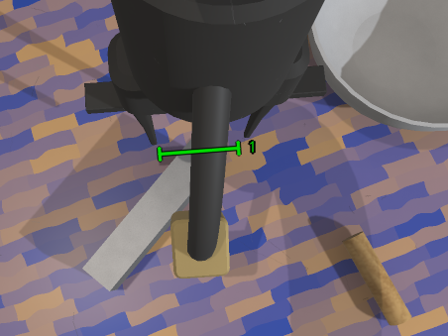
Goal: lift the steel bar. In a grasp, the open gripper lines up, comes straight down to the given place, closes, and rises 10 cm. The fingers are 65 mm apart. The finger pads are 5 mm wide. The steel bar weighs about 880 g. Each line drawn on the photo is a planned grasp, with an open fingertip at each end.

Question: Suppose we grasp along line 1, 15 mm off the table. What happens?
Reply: It slips out as the fingers close.
